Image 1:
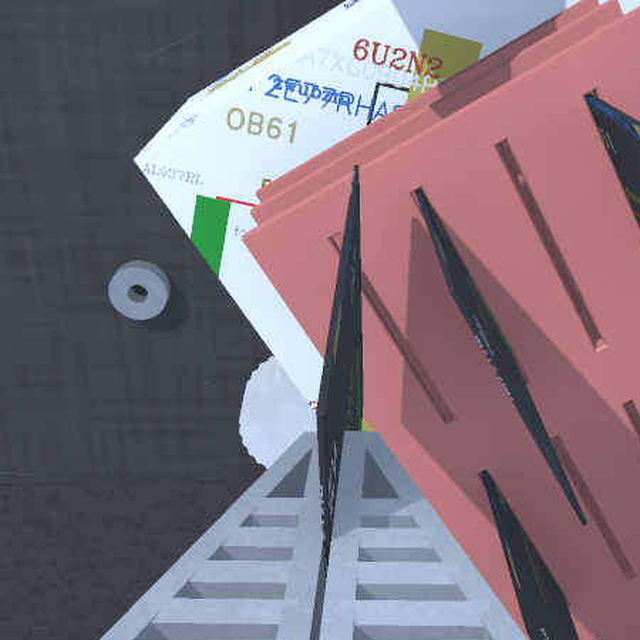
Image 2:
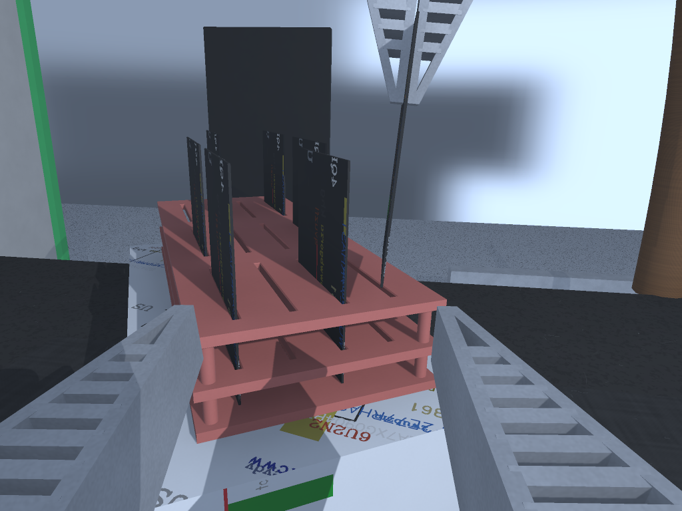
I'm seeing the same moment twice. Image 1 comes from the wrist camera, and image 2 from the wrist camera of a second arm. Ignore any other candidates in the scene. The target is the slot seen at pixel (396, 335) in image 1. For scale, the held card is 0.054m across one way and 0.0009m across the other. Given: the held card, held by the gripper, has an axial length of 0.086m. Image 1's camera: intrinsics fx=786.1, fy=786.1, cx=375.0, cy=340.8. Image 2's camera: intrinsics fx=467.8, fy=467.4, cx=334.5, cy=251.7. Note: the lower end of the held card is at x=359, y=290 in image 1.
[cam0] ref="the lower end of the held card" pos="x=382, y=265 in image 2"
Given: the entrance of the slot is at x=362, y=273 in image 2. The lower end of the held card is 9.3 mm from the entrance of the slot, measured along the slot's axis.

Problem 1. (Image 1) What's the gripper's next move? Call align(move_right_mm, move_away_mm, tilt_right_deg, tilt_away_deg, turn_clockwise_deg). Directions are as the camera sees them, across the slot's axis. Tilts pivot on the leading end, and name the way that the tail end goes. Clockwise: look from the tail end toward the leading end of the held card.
align(6.9, 16.3, 4, -1, -29)
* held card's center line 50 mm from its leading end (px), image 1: x=346, y=427
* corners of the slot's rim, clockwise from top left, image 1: x=330, y=239, x=339, y=233, x=455, y=420, x=446, y=424
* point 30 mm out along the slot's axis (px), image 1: x=408, y=403
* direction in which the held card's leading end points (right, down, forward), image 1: [0.02, -0.48, 0.88]
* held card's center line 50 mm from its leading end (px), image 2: x=399, y=135
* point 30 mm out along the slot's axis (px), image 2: x=365, y=205
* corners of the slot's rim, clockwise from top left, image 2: x=335, y=255, x=340, y=254, x=396, y=295, x=390, y=296
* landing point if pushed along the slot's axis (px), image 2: x=381, y=287
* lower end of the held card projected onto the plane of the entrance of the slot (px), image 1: x=358, y=274

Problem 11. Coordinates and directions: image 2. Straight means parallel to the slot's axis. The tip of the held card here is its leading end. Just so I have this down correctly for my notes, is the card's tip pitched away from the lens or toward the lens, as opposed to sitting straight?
Toward

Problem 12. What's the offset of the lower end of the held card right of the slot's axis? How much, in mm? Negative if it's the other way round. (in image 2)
8.2
